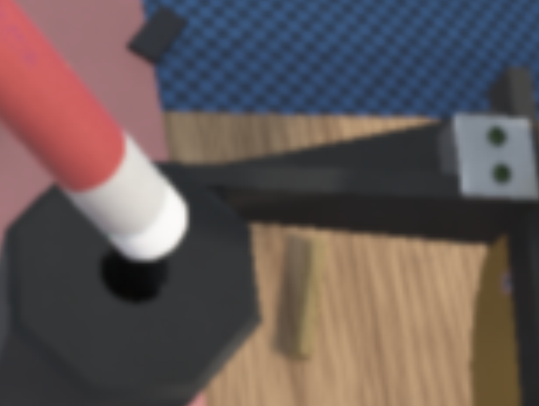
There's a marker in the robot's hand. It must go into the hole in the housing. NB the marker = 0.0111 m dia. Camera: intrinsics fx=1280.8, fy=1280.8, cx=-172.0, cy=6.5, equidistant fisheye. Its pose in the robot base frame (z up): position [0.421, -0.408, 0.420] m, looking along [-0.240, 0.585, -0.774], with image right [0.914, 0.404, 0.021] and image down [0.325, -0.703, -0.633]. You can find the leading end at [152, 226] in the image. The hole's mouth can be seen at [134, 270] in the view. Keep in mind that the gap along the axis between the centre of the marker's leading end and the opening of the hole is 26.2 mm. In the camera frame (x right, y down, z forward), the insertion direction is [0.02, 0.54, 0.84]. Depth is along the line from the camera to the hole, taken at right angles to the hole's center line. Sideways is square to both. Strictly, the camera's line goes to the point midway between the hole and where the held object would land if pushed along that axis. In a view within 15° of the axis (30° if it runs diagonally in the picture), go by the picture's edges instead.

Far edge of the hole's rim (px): [149, 241]
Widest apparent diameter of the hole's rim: 71 px
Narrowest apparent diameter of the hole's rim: 65 px
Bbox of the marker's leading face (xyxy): [123, 197, 181, 255]
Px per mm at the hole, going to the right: 6.1
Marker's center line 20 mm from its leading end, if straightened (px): [183, 166]
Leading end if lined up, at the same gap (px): [169, 204]
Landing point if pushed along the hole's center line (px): [118, 289]

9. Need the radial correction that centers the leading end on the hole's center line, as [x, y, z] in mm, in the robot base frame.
[1.4, 4.1, 0.5]

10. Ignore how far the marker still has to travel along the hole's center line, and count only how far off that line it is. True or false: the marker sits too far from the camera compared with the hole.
False

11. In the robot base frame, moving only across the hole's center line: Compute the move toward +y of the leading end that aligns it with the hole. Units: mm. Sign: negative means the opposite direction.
4.1

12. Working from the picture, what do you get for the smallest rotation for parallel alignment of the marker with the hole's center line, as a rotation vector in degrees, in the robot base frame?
[-6, 33, 4]

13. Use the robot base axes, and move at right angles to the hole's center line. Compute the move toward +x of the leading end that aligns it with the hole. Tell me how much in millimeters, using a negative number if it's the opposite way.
1.4
